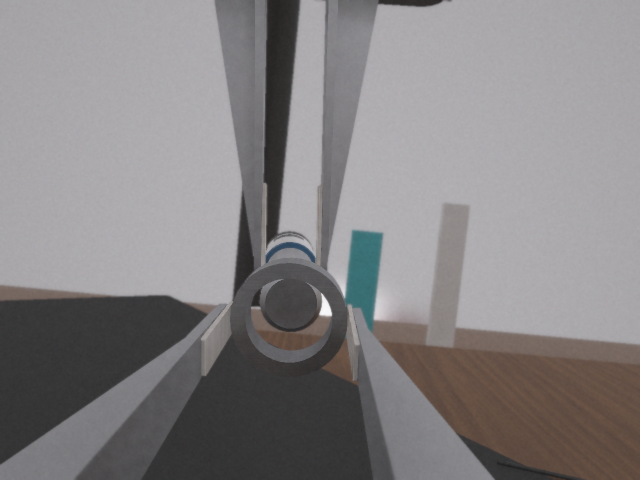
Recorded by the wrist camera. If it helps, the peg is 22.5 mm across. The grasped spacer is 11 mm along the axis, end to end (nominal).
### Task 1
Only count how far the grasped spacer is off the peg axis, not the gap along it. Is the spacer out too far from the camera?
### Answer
Yes

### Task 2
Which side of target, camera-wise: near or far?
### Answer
Far.

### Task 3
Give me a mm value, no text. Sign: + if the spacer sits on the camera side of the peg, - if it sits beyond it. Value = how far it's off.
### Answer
-2

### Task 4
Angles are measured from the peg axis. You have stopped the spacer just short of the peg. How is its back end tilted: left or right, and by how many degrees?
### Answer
Left, 4.6°

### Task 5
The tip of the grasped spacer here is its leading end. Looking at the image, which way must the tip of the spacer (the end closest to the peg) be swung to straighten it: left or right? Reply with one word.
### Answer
left
